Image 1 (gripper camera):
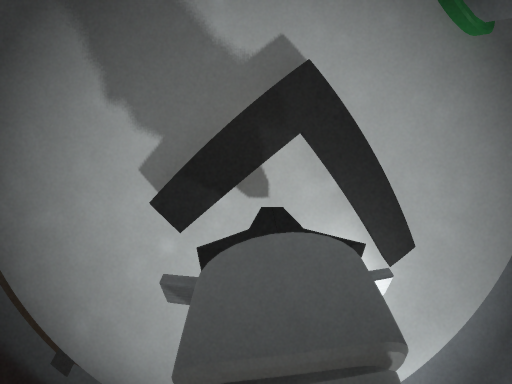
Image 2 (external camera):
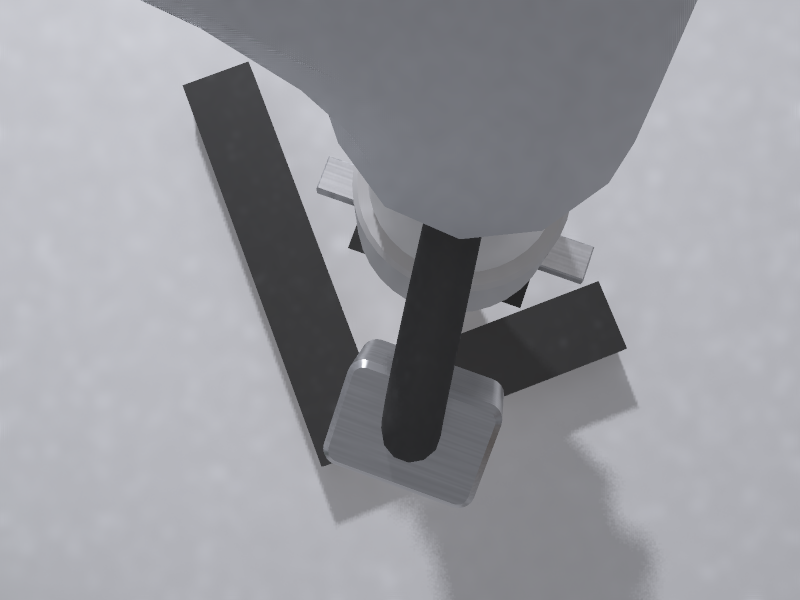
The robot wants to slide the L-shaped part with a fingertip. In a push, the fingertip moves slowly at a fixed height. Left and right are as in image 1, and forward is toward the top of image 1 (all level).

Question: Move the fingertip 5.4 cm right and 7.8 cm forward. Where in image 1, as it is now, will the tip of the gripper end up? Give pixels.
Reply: (364, 91)

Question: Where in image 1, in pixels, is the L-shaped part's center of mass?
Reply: (314, 176)

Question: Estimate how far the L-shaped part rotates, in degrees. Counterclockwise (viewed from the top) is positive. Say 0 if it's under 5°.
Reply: -12

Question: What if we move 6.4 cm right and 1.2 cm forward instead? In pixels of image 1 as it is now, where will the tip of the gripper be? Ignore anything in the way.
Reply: (368, 195)

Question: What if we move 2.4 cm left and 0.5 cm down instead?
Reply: (234, 209)

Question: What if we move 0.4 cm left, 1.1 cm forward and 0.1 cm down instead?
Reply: (266, 196)

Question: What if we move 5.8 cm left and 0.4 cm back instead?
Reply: (182, 218)

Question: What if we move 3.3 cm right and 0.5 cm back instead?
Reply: (321, 219)

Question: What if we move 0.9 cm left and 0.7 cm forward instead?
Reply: (257, 203)
